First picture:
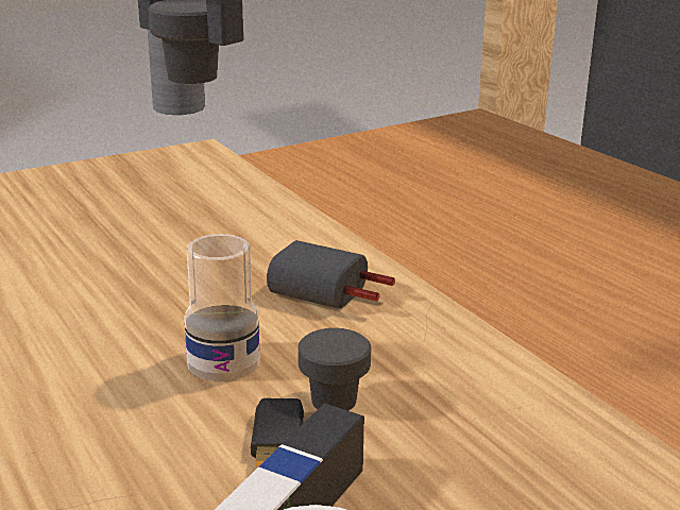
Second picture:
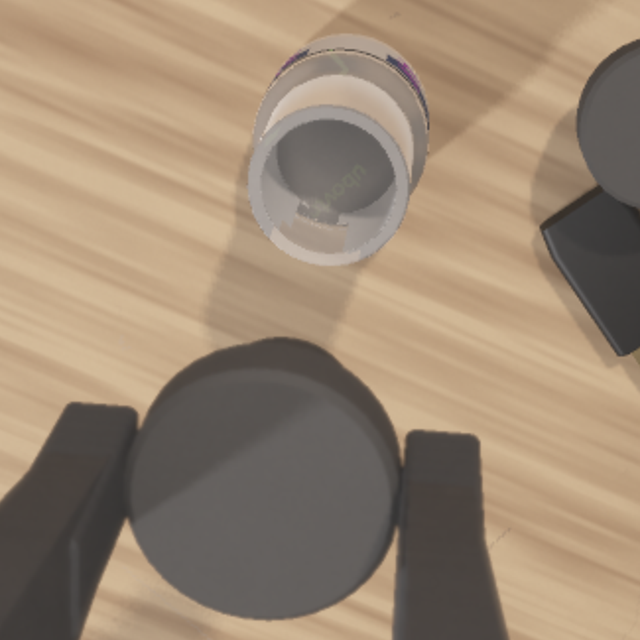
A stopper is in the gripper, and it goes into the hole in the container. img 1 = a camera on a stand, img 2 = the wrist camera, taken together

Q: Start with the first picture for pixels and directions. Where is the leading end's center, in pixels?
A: [192, 77]
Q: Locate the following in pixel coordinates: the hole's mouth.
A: [218, 246]
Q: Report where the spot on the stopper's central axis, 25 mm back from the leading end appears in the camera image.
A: [189, 12]
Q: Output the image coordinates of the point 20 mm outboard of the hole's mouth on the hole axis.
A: [216, 202]
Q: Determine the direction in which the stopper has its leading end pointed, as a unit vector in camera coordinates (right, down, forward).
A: [-0.01, 0.91, 0.42]
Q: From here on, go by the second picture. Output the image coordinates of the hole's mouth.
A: [328, 187]
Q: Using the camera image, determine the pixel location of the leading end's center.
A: [284, 409]
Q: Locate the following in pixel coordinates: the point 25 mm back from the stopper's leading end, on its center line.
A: [263, 493]
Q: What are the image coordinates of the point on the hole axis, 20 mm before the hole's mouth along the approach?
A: [320, 219]
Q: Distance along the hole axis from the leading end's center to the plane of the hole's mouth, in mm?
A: 75 mm
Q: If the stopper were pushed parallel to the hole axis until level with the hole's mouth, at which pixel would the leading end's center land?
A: [324, 243]
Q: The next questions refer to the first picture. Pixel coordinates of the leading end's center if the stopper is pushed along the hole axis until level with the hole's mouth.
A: [201, 253]
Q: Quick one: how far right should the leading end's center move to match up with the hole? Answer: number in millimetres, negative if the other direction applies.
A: 7
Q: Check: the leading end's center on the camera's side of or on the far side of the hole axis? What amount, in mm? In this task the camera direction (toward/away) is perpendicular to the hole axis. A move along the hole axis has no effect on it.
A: camera's side, 6 mm
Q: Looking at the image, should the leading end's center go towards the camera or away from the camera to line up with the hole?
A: away
